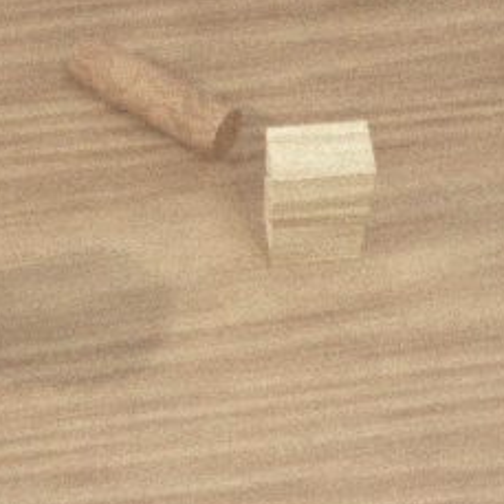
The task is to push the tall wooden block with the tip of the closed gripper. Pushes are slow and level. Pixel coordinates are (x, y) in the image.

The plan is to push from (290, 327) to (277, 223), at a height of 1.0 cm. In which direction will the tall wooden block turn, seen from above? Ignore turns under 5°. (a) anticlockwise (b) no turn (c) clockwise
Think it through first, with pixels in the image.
In the image, it goes mostly up.
The center of mass is at (315, 196). Projected to the push's height, it's at (312, 226).
The push's line passes left of the center of mass.
Pushing up, left of the center of mass, turns it clockwise.
Answer: c
